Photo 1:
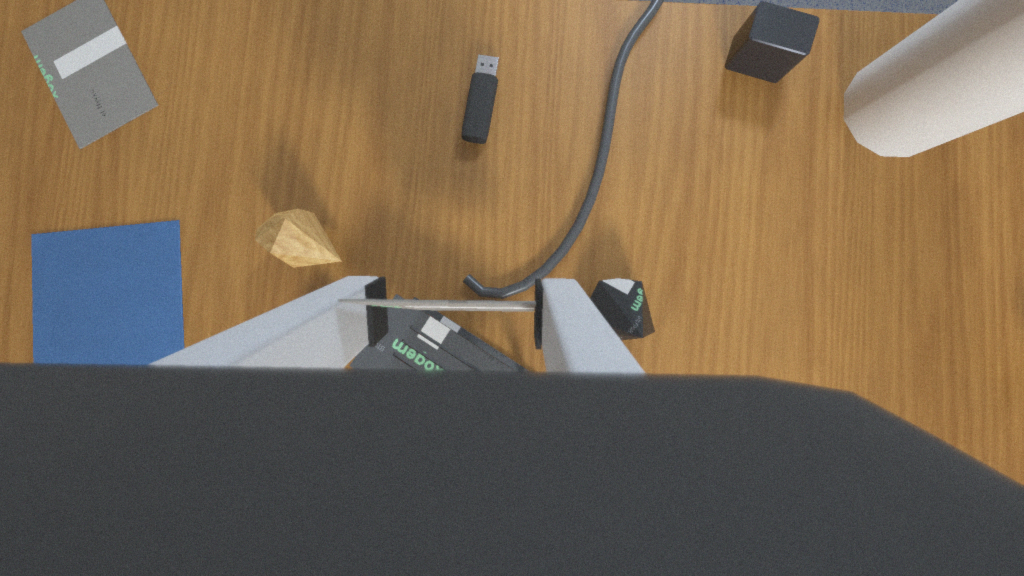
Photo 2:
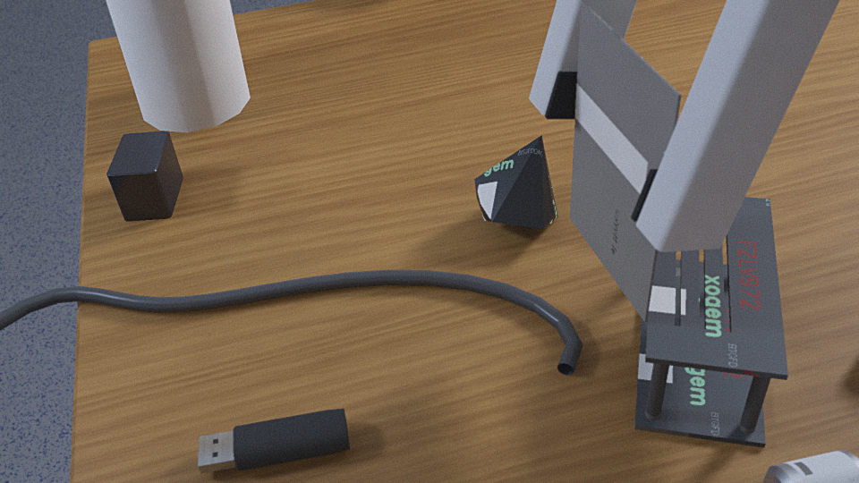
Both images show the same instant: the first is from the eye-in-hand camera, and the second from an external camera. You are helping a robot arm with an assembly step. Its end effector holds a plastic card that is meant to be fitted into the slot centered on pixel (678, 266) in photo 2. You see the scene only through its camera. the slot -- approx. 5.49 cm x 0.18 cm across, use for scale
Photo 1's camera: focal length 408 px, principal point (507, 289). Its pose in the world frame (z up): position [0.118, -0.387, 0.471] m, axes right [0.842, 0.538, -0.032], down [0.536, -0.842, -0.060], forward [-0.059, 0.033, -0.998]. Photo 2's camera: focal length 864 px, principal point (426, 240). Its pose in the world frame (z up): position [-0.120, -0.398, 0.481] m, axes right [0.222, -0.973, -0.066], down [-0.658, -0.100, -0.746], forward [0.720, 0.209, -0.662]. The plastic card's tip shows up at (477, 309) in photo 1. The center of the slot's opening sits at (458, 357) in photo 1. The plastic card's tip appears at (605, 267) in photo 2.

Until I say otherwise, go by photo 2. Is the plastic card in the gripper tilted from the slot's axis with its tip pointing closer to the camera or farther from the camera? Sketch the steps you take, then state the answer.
Tip at (605, 267)
50 mm back along its center line: (617, 149)
If it were straight, that would be at (617, 147)
The difference has a component of 2.7 px closer to the camera
At about 1.95 px/mm, that's 2.7 / 1.95 = 1.4 mm
Its rear end leans asin(1.4 / 50) = 2° that way, so its tip points farther from the camera
So: Farther
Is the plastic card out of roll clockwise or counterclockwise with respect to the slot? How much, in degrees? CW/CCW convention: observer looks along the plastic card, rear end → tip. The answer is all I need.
32° counterclockwise
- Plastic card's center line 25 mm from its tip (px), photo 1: (469, 308)
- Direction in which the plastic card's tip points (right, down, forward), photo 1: [0.05, 0.08, 1.00]
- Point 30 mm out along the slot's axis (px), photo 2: (690, 198)
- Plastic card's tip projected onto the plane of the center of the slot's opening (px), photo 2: (605, 268)
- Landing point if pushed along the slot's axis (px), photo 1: (477, 309)
